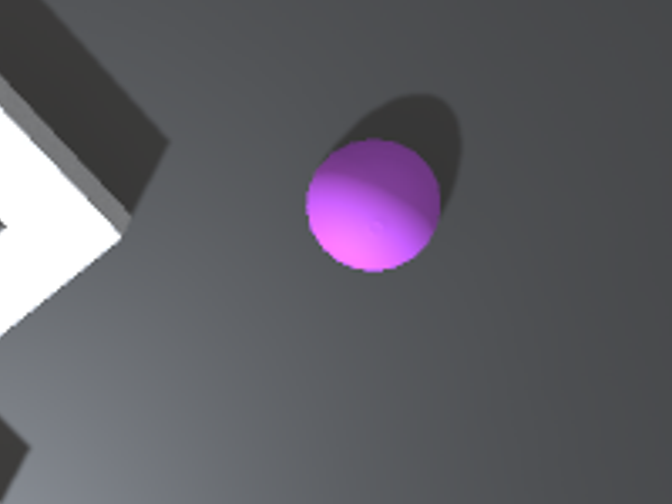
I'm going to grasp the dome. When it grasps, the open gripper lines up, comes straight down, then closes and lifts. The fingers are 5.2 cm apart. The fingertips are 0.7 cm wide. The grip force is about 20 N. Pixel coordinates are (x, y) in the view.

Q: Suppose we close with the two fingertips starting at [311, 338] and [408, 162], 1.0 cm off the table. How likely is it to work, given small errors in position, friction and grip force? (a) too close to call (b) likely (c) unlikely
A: a
